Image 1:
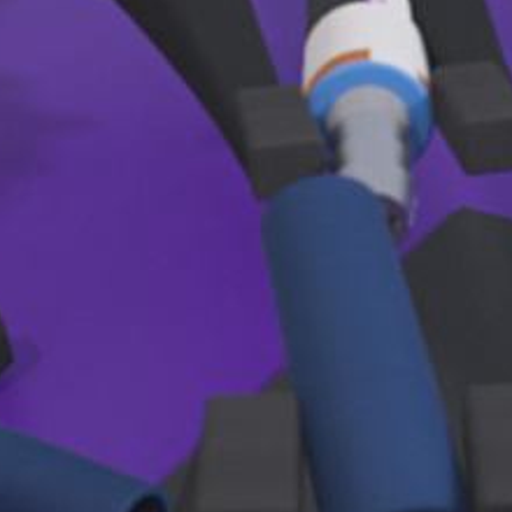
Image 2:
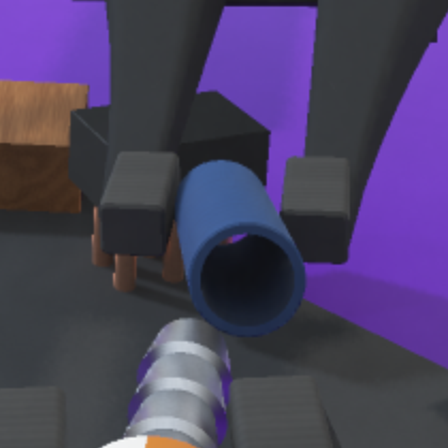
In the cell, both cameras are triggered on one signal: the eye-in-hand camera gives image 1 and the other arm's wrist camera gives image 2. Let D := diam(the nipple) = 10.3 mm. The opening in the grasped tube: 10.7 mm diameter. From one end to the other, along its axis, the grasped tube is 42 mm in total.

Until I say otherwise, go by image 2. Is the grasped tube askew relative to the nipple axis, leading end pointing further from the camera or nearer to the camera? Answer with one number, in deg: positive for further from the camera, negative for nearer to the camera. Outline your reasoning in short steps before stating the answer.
Leading end at [247, 280]
30 mm back along its center line: [227, 224]
If it were straight, that would be at [265, 163]
The difference has a component of 61.0 px further from the camera
At about 6.68 px/mm, that's 61.0 / 6.68 = 9.1 mm
Its back end leans asin(9.1 / 30) = 18° that way, so its leading end points nearer to the camera
=> -18
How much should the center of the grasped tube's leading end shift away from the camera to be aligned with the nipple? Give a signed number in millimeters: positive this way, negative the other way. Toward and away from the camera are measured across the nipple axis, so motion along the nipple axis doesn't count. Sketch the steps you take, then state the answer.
Image 2: leading end at [247, 280], nipple at [191, 349]
Image 1: leading end at [320, 219], nipple at [374, 225]
Let g be the gap along the axis, d the offset away from image 2's camera, and s the offset to the right in image 2
s ≈ 4.8 mm
In image 2 it looks 8.9 mm out along the axis: 0.56 g - 0.83 d + 0.02 s = 8.9
In image 1 it looks -0.8 mm out along the axis: 0.48 g + 0.87 d + 0.14 s = -0.8
Solving: g = 7.3 mm, d = -5.7 mm
=> 5.7
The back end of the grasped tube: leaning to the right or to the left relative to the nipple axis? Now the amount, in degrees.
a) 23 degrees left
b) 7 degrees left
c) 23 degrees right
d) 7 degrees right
b
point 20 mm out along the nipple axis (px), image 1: [379, 321]
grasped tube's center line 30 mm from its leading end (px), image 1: [379, 447]
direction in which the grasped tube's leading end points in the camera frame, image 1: [-0.17, -0.58, 0.80]
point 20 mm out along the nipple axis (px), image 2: [209, 259]
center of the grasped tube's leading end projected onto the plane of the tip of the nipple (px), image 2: [242, 314]
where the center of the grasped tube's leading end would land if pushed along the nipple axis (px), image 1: [320, 188]
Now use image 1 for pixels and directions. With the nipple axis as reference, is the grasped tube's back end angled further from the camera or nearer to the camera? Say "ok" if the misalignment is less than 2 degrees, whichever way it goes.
further
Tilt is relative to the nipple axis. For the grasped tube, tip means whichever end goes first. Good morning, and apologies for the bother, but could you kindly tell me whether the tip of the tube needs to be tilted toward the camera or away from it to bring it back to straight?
Away
